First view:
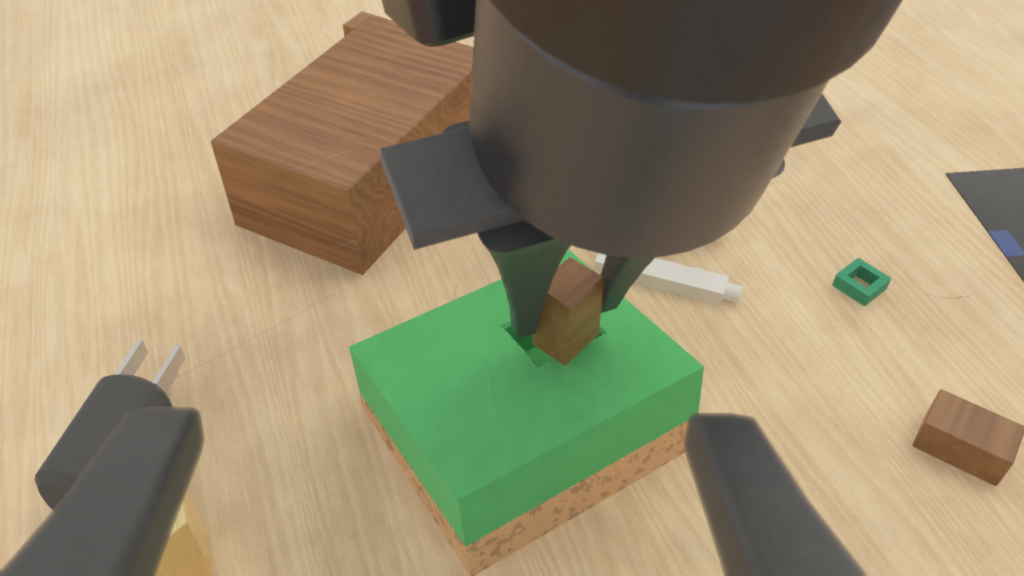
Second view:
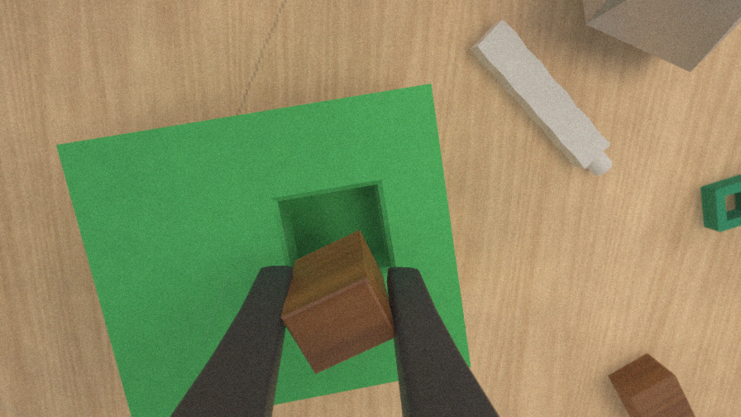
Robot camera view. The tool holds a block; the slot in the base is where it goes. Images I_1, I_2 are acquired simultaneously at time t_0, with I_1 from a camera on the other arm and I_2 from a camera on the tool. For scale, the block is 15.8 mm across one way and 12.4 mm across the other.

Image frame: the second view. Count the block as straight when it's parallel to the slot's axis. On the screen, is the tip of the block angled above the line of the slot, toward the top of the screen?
Yes
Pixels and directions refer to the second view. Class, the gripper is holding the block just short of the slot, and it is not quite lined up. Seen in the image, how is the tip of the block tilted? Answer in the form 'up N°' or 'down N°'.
up 7.4°
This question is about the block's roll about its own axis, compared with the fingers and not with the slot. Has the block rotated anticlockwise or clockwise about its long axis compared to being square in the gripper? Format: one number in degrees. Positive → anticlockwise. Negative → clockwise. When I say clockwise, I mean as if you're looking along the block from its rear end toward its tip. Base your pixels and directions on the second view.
27.6
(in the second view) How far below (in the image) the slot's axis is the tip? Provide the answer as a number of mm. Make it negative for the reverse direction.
7.1
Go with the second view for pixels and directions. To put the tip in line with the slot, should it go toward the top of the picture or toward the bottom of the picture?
Up
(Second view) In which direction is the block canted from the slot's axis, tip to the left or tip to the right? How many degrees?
Left, 0.4°
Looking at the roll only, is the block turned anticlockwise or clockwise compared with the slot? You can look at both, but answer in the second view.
Anticlockwise
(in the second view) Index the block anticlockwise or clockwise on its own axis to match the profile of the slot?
Clockwise
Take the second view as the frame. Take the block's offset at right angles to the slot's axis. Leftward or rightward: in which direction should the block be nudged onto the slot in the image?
Leftward
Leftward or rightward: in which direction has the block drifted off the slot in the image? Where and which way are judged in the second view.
Rightward
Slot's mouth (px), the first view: (552, 329)
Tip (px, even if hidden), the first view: (565, 340)
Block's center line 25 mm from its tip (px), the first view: (569, 282)
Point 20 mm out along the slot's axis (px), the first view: (550, 278)
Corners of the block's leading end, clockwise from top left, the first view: (534, 345), (566, 316), (596, 335), (565, 365)
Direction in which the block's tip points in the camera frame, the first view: [0.00, 0.68, 0.73]
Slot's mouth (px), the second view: (335, 235)
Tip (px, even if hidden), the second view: (340, 267)
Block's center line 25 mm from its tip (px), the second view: (340, 326)
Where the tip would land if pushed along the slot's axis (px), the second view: (340, 265)
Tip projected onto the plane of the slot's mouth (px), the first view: (565, 343)
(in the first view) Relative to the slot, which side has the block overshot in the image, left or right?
Right
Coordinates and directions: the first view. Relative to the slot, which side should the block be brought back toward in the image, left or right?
Left
